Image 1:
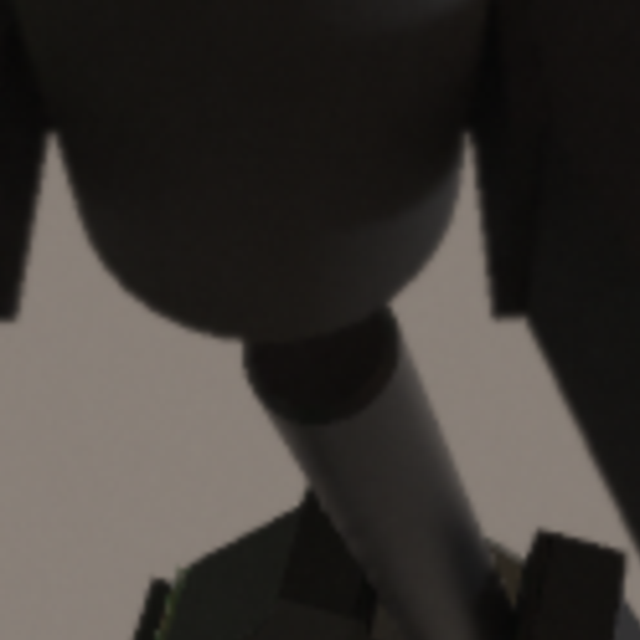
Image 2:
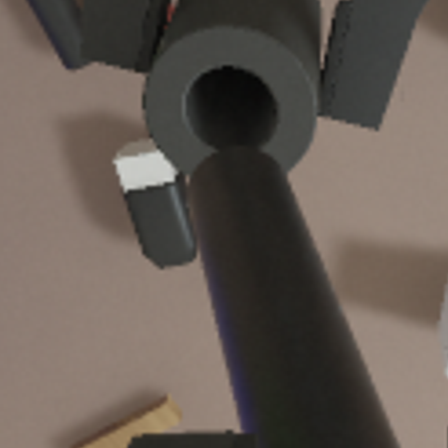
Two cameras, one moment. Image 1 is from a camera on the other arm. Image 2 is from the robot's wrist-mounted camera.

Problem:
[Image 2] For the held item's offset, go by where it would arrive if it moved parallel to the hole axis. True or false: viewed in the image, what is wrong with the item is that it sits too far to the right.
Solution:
True
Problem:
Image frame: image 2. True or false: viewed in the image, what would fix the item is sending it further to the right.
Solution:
False
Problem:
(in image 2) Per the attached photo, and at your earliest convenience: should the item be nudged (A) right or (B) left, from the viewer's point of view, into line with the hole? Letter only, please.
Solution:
B
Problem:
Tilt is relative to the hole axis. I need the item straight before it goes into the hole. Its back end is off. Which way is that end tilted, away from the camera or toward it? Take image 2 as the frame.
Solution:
Toward the camera.
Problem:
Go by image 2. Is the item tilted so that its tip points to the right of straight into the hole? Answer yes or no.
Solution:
no
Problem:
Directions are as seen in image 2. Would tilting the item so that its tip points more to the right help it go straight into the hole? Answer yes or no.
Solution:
yes
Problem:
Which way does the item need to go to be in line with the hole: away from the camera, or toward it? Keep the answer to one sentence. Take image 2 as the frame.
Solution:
It needs to go away from the camera.
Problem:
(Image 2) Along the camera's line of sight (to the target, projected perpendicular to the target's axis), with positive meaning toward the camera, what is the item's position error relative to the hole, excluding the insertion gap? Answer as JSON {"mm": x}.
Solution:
{"mm": 1.5}
